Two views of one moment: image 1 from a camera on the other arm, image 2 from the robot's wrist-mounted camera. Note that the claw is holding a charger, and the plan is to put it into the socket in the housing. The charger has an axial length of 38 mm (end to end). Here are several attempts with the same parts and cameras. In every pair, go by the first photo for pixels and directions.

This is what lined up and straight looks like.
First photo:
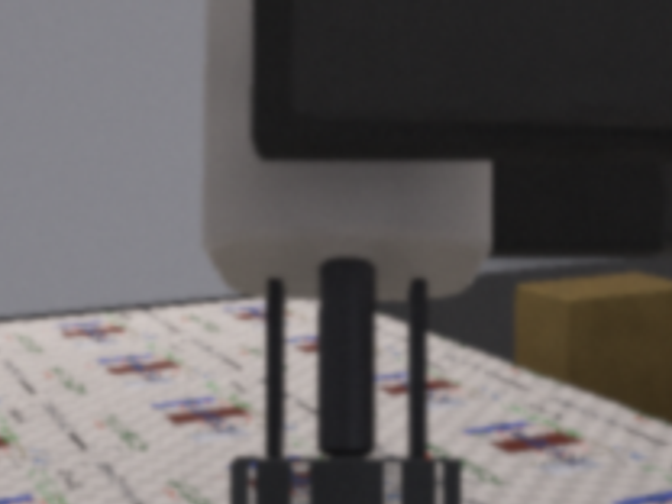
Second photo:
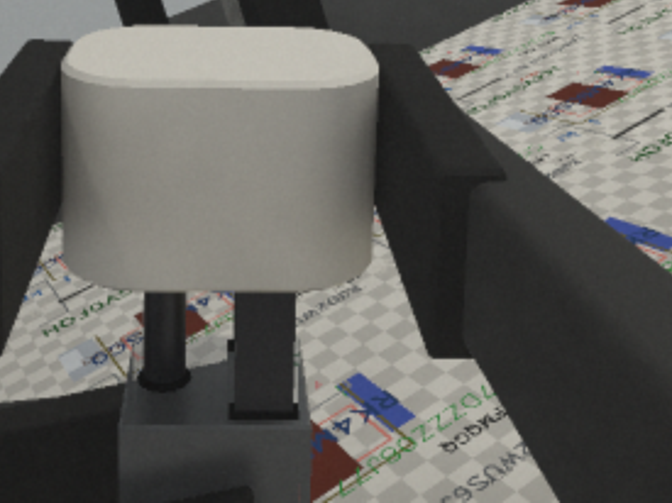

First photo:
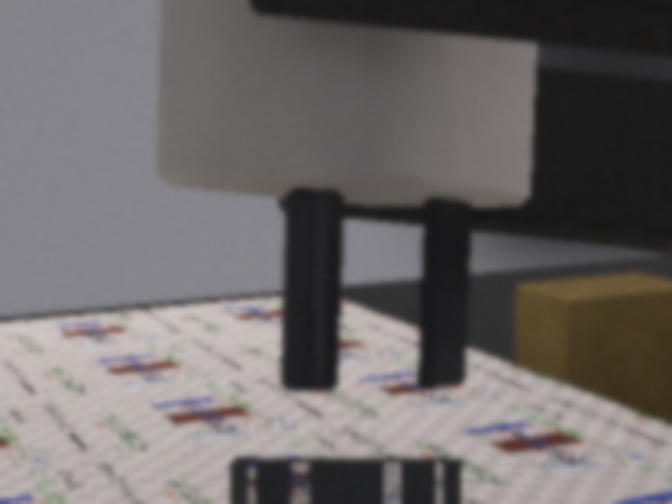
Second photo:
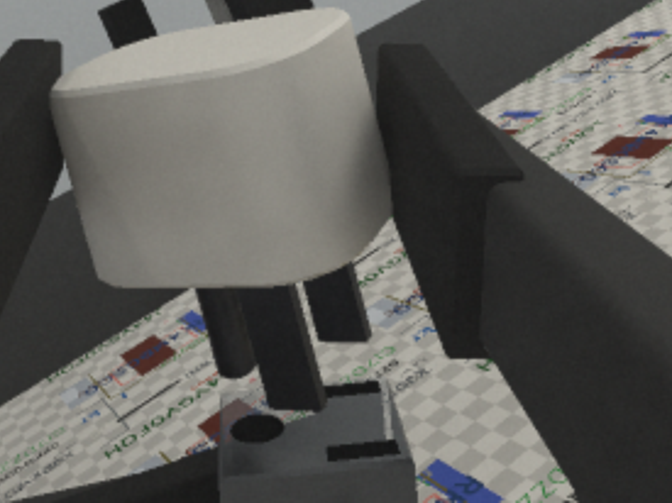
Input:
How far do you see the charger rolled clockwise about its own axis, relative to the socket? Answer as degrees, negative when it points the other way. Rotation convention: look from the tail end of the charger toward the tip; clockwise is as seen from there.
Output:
+30

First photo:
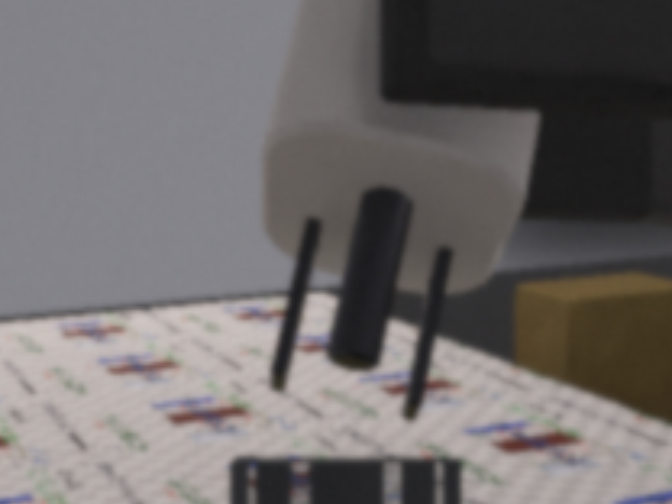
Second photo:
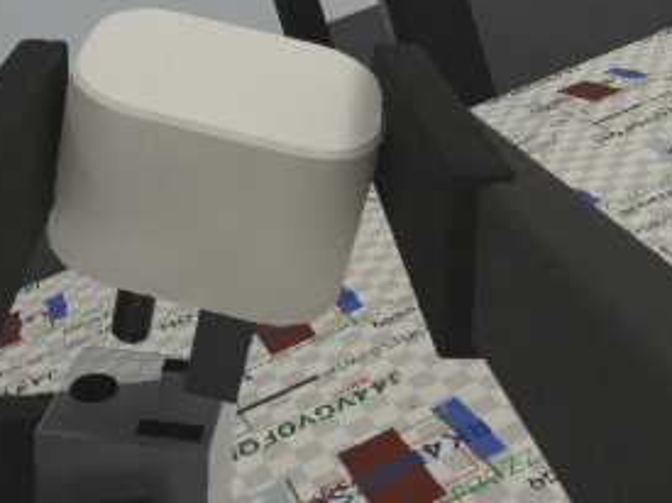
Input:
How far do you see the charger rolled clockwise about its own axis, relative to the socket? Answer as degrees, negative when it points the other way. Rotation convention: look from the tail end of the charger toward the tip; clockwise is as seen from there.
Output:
-2

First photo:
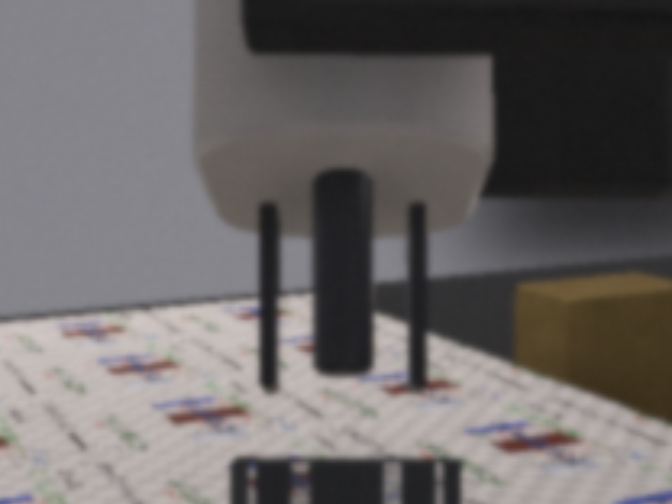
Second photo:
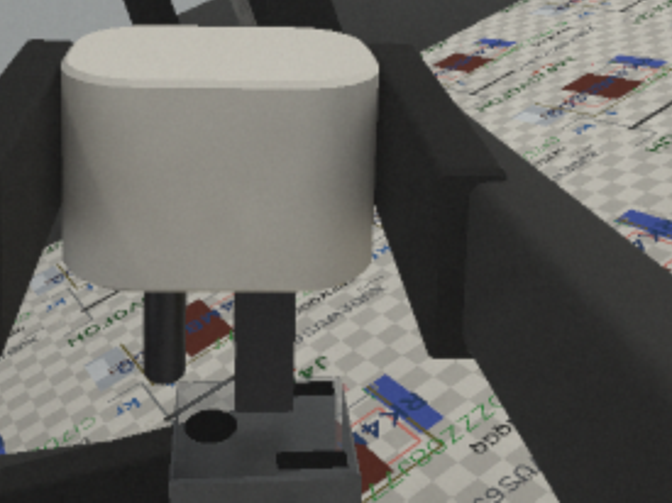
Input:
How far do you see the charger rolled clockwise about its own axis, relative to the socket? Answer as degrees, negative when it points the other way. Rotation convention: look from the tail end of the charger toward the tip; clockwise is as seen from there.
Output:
0
